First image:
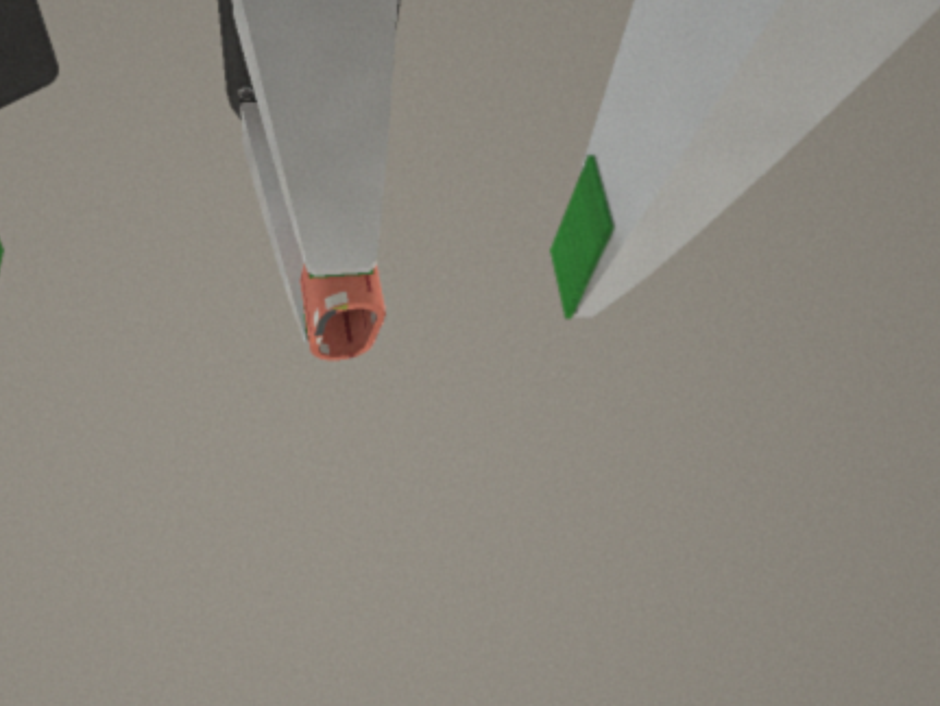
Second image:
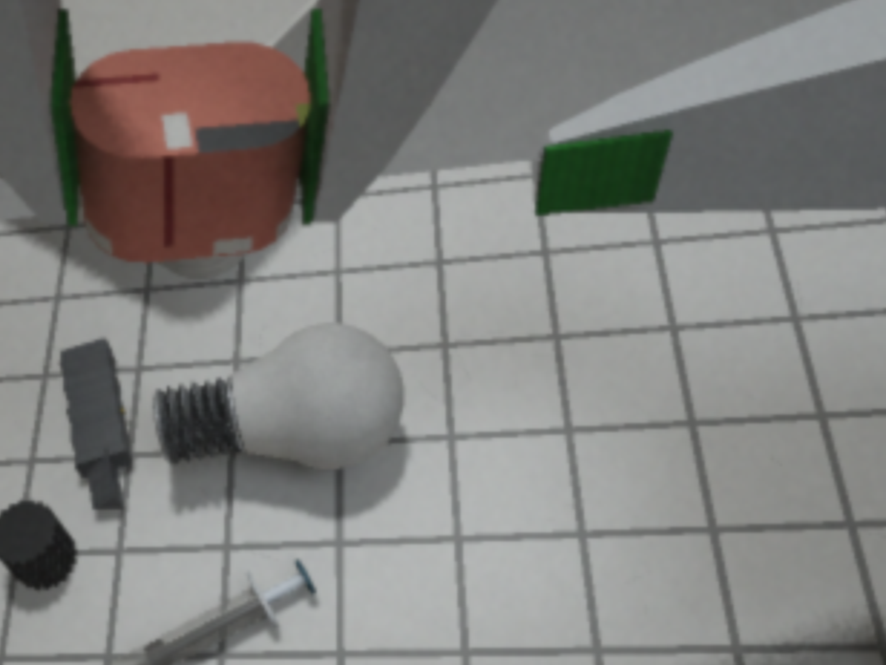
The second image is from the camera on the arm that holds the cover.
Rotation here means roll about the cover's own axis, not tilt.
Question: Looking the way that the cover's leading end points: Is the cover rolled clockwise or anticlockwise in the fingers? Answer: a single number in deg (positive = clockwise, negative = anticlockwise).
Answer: -7.0

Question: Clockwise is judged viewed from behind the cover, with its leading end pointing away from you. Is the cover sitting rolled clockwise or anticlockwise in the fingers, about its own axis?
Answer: Anticlockwise

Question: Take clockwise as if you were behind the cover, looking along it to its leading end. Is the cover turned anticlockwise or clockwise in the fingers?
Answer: Anticlockwise

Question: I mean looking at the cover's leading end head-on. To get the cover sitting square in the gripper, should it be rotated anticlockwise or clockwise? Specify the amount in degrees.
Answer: Anticlockwise, 7.0°
